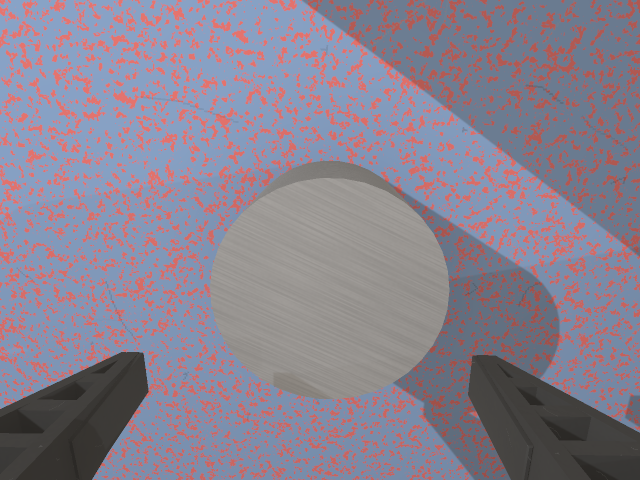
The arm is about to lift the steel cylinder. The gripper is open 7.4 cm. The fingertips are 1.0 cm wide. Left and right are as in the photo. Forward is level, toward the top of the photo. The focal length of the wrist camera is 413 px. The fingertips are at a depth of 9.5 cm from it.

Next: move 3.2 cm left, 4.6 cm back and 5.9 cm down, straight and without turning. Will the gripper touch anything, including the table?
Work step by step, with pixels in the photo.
Path of the gripper's tip: (306, 373) to (236, 387)
Height above the table: 7.4 cm to 1.6 cm
After 3.6 cm, a finger hits the steel cylinder at (391, 369).
Answer: Yes.

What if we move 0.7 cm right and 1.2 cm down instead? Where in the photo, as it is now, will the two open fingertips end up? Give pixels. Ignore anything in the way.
(194, 344) and (481, 347)

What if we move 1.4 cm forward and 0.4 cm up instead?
(131, 323) and (482, 326)

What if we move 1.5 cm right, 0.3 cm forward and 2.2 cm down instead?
(234, 317) and (500, 319)

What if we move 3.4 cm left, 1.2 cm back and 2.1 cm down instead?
(64, 365) and (320, 367)

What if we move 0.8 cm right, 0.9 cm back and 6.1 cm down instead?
(239, 298) and (435, 299)
